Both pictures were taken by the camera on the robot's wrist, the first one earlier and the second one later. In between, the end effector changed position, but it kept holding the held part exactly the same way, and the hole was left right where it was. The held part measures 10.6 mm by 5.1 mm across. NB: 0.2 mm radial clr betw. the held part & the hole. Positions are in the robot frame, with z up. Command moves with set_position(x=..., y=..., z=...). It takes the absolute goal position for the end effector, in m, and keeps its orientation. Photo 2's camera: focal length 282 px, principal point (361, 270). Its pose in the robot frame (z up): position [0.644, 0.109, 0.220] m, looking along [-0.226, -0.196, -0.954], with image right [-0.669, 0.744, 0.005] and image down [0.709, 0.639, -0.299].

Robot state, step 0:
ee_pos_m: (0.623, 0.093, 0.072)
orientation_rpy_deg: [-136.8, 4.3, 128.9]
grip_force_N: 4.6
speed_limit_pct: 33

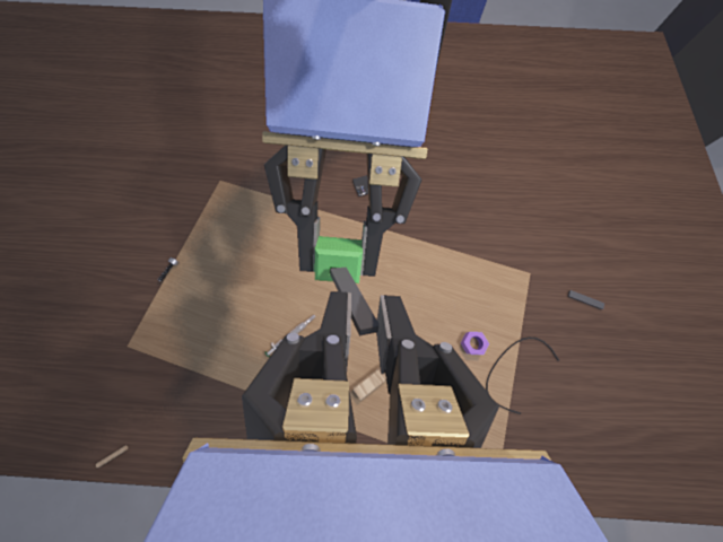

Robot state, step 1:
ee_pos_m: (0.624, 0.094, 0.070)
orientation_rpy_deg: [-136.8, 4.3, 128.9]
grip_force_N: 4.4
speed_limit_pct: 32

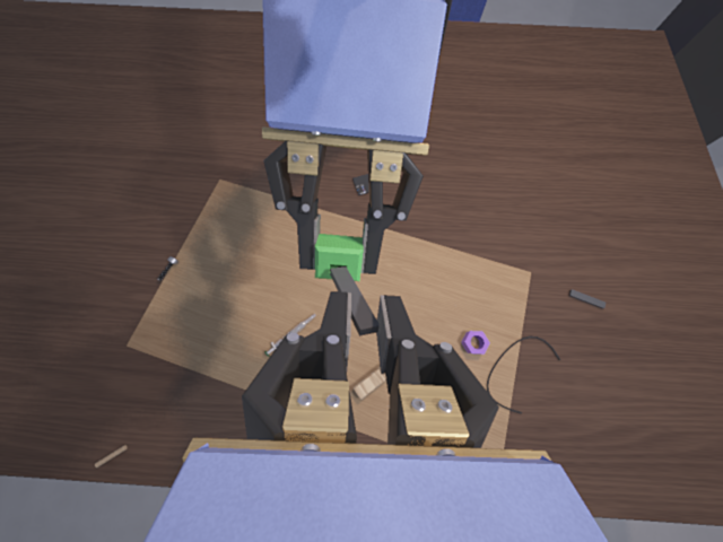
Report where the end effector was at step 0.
(0.623, 0.093, 0.072)
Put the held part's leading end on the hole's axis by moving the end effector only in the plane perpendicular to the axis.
set_position(x=0.624, y=0.094, z=0.070)
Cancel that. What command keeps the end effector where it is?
set_position(x=0.624, y=0.094, z=0.070)
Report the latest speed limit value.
32%
